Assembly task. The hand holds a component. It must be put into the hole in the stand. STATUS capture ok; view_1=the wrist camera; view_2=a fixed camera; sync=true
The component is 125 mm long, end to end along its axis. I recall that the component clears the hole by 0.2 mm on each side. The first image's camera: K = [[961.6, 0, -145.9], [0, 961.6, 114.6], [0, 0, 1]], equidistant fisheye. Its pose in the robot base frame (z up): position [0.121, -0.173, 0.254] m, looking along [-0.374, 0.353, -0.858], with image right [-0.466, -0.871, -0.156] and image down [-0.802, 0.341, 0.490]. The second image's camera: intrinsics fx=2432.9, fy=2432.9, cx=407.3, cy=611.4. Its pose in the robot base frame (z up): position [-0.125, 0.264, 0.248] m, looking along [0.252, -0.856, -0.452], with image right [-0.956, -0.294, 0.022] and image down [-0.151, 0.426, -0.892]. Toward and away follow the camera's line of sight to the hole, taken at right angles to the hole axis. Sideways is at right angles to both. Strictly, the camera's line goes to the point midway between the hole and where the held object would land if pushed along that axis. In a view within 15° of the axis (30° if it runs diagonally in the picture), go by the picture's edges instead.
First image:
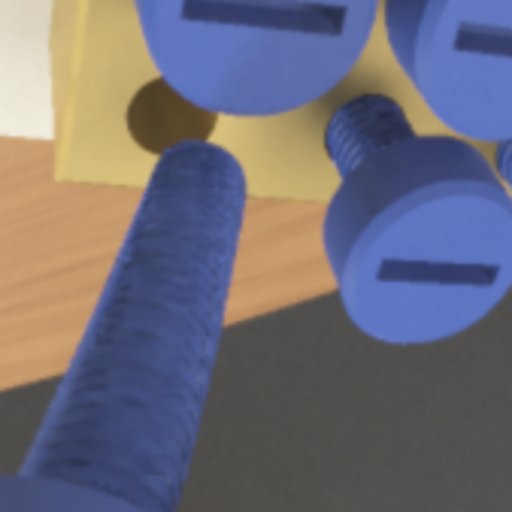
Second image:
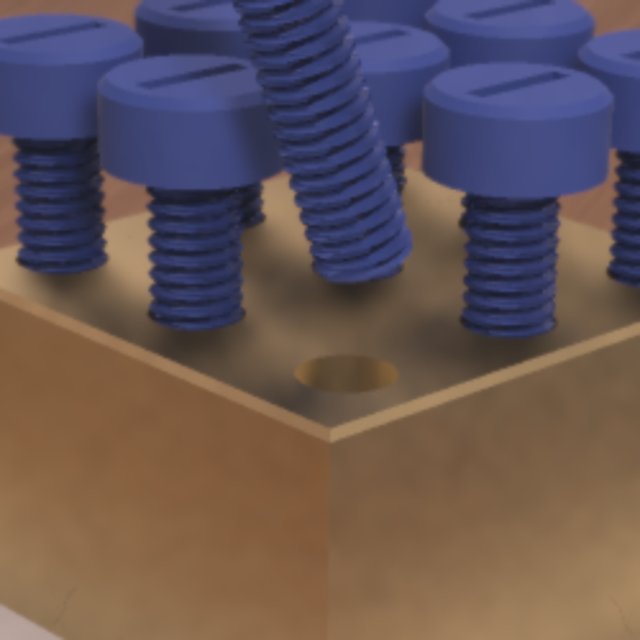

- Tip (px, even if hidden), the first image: (199,184)
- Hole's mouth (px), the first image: (172,116)
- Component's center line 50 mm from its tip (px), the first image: (157,322)
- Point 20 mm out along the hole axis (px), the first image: (185,166)
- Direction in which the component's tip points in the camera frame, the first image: [0.43, -0.36, 0.83]
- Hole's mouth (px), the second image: (346,373)
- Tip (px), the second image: (365,259)
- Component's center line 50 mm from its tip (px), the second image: (292,17)
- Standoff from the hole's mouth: 23.4 mm
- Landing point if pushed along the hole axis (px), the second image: (363,372)
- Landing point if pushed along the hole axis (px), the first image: (183,124)
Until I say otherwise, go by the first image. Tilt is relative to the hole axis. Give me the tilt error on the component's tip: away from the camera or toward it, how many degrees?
Away from the camera, 12°
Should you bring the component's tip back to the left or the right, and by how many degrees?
The left, 13°
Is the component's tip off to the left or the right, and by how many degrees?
The right, 13°
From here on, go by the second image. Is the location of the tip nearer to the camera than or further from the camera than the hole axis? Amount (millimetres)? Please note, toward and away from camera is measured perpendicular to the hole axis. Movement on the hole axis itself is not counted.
Further, 0.5 mm
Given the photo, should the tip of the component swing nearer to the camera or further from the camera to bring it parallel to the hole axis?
Nearer
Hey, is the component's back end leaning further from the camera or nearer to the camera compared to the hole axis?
Nearer
